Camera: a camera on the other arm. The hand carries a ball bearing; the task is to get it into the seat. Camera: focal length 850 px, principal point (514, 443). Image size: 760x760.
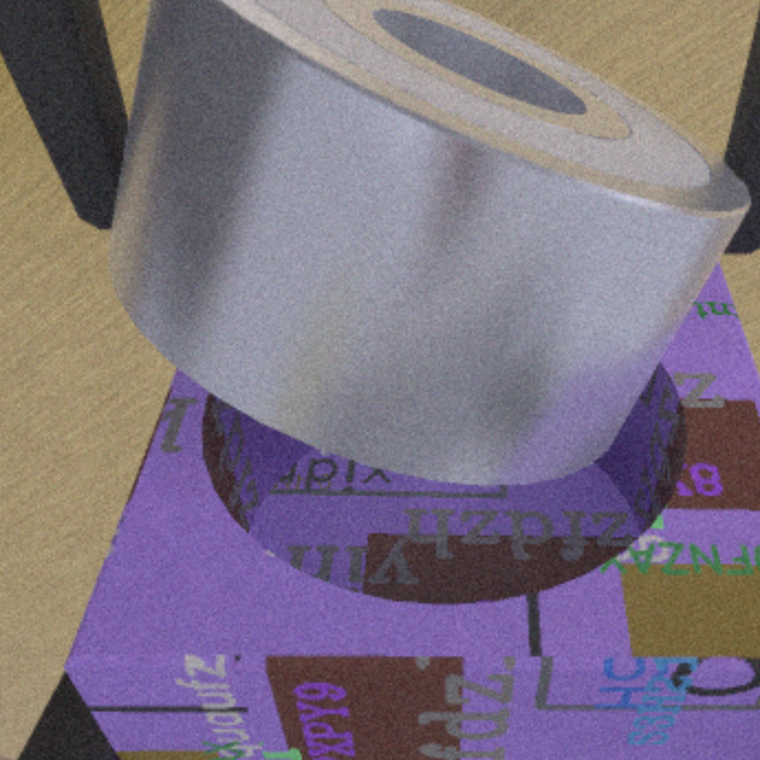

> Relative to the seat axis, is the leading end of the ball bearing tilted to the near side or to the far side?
near side
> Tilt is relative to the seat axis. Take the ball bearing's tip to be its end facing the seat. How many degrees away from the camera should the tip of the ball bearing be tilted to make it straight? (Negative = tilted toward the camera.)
10°
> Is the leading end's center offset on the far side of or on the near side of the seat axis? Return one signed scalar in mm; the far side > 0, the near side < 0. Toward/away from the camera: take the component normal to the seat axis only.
1.4
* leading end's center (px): (389, 312)
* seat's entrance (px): (449, 403)
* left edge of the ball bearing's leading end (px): (118, 225)
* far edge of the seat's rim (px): (442, 267)
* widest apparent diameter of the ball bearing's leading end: 541 px
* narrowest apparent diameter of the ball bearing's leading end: 242 px
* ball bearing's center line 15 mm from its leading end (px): (447, 156)
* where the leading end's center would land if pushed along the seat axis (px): (393, 394)
